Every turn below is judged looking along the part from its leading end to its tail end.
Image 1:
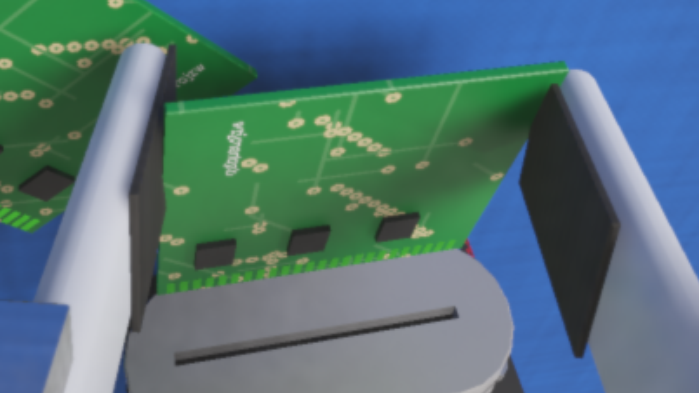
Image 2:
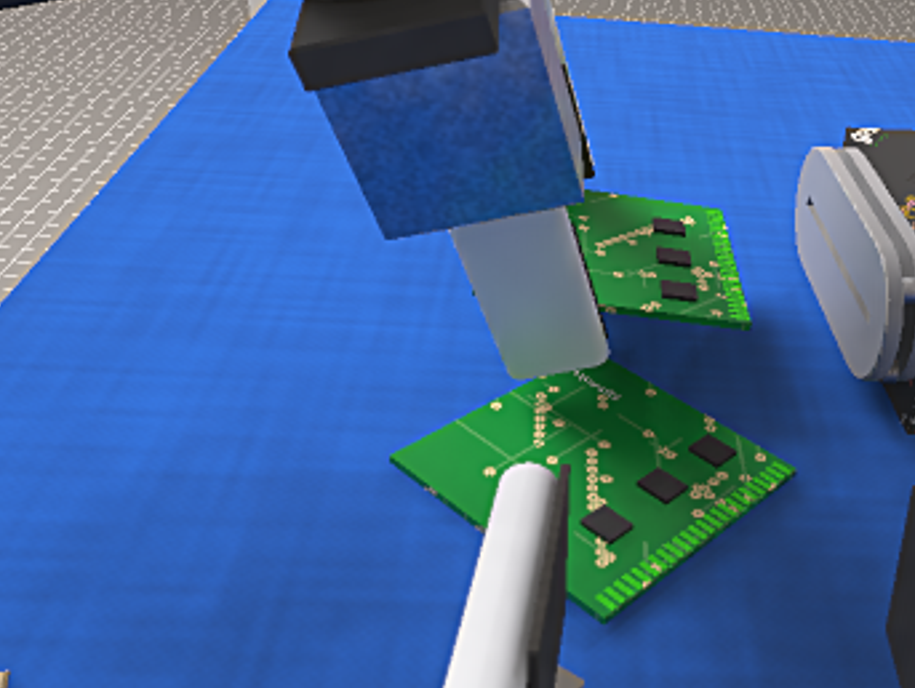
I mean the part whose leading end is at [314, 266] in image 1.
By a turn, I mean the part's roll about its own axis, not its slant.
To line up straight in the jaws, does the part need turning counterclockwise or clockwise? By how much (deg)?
14 deg counterclockwise

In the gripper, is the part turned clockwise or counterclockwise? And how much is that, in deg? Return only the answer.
14 deg clockwise
